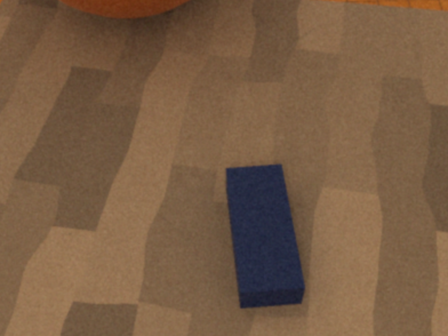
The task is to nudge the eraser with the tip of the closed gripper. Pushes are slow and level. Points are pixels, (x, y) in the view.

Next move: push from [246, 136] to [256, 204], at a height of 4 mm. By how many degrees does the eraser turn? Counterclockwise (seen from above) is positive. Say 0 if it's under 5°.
0
